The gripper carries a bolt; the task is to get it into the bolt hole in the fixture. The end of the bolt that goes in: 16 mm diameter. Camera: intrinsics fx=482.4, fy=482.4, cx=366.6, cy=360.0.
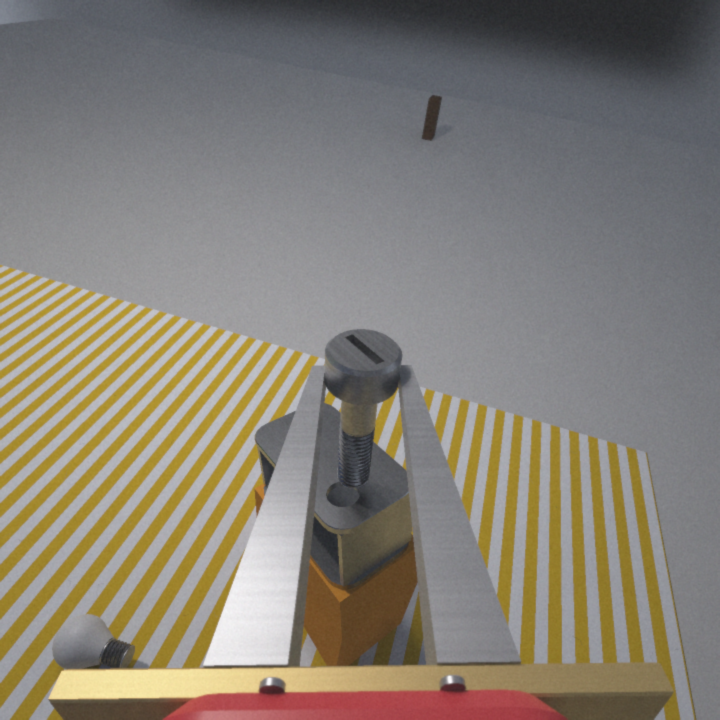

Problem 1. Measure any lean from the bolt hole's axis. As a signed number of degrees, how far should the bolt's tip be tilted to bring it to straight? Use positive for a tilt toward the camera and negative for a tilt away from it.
+5°
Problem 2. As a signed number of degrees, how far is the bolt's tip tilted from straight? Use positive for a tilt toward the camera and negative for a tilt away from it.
-5°
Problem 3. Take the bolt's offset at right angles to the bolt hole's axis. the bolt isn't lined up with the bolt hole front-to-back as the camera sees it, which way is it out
back, away from the camera
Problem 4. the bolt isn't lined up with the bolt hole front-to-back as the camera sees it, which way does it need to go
forward, toward the camera
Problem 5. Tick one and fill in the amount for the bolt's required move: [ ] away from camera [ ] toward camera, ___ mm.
Toward camera, 3.3 mm
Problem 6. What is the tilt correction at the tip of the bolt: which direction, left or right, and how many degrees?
Right, 4°
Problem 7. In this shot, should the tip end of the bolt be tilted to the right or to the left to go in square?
It should be tilted to the right.
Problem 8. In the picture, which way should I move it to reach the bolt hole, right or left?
left
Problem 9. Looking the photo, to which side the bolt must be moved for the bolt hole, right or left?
Left
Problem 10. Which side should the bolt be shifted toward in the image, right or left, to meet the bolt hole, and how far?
Left, 5.3 mm
